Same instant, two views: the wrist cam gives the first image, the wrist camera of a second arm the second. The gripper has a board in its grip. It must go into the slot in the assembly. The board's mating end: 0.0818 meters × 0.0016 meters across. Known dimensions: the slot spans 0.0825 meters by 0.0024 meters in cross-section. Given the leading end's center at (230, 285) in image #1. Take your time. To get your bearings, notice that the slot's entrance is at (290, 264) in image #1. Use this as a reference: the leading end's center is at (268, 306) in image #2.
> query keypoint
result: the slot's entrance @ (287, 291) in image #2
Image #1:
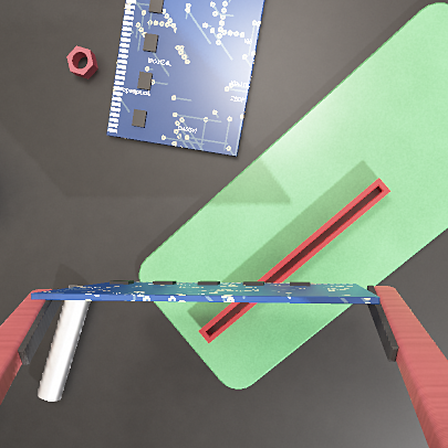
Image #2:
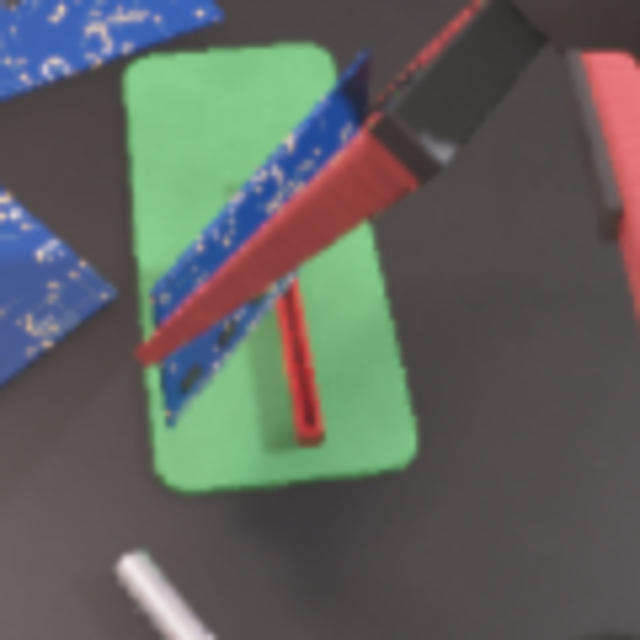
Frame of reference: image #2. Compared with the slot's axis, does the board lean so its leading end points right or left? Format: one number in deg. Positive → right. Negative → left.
0

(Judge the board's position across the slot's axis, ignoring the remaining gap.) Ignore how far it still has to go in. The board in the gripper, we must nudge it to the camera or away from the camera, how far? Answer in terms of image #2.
Away from the camera, 19.6 mm.

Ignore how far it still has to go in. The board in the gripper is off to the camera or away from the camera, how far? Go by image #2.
To the camera, 19.6 mm.

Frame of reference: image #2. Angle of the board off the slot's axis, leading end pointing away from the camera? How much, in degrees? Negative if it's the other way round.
-1

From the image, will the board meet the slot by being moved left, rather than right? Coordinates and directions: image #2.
No

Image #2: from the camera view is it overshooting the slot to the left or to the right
to the left

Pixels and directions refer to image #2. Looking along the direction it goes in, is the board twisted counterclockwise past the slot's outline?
No.

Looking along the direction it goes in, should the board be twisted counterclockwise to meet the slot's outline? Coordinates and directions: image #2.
Yes.
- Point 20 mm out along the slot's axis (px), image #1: (288, 265)
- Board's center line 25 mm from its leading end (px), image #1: (217, 290)
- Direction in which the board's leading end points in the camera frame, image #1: [0.13, -0.10, 0.99]
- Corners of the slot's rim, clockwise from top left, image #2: (264, 177), (272, 176), (314, 422), (305, 423)
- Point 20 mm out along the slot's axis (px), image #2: (289, 245)
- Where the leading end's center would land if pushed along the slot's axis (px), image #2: (268, 354)
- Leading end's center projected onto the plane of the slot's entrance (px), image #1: (238, 281)
